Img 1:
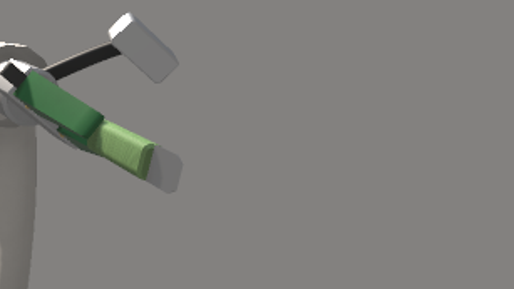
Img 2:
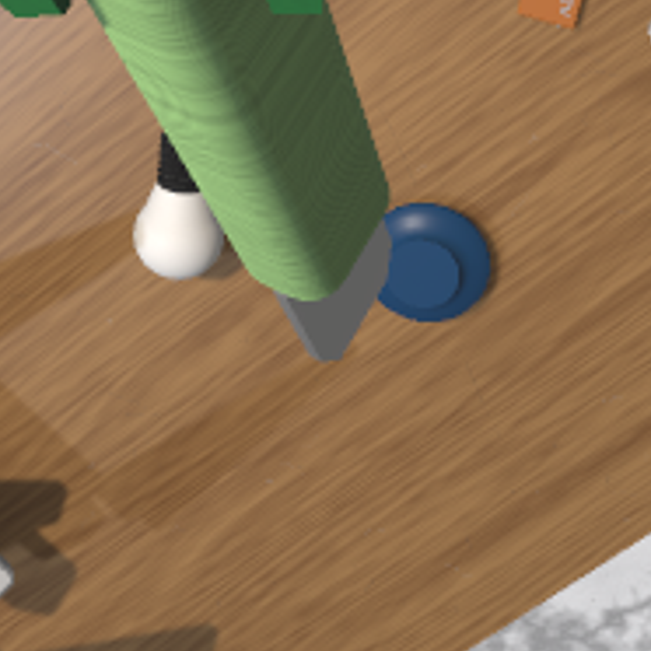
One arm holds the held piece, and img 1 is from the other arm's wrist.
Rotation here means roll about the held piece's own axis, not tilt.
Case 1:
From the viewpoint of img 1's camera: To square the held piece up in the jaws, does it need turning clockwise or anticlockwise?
clockwise

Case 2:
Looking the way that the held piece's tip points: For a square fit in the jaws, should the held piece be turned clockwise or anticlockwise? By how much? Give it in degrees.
anticlockwise, 27 degrees

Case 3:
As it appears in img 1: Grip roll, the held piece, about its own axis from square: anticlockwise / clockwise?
anticlockwise

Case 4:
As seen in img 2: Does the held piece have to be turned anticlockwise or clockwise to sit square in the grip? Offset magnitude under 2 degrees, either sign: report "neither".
anticlockwise
